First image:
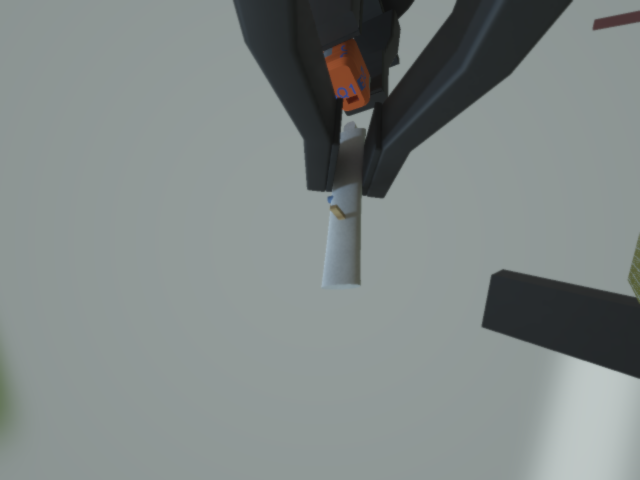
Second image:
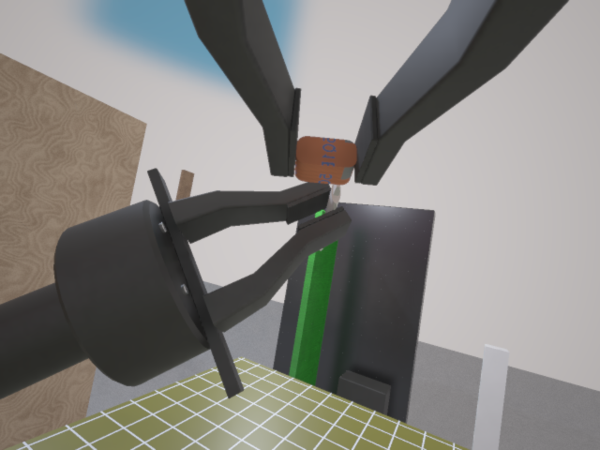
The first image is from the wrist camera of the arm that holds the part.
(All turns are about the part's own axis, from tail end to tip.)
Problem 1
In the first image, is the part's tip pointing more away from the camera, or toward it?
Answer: Away
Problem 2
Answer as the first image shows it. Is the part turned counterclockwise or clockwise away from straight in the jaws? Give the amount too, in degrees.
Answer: Counterclockwise, 31°
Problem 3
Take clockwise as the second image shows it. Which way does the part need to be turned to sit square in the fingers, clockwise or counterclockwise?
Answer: Counterclockwise
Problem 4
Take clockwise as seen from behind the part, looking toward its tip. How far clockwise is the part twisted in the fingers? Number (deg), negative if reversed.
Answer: -31
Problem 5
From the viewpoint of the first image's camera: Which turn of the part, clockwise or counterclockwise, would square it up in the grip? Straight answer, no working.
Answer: Clockwise
